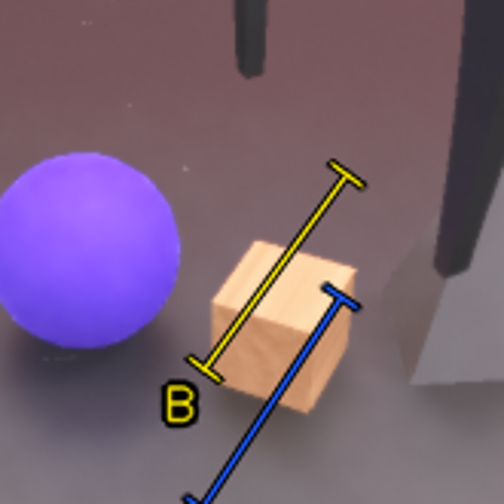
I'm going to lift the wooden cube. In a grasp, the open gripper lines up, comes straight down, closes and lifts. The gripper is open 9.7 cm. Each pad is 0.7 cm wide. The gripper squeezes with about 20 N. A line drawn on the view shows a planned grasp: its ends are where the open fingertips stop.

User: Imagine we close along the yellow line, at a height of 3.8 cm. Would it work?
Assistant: No
